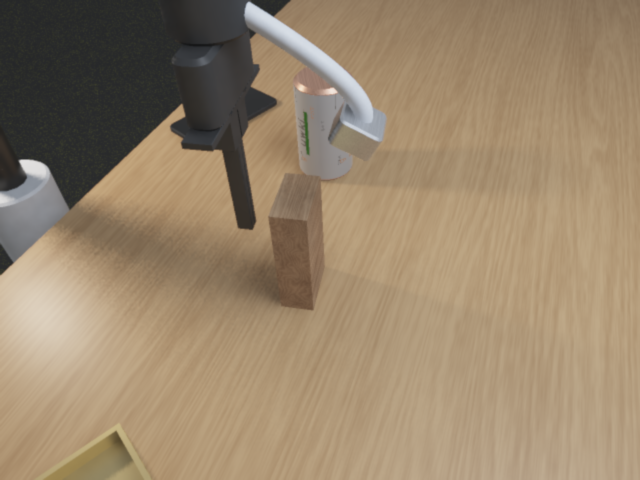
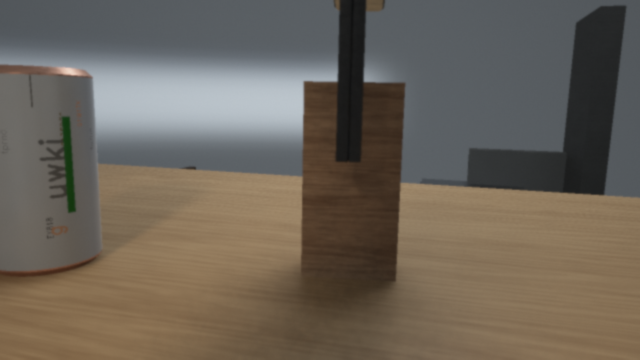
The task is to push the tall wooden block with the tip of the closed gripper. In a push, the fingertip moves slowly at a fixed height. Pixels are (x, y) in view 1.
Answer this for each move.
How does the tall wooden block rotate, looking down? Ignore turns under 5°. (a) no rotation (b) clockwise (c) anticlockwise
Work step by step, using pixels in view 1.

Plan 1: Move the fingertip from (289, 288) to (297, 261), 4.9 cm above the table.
Center of mass: (299, 244)
The line of the push goes through the center of mass.
That leaves almost no lever to turn it.
Answer: a
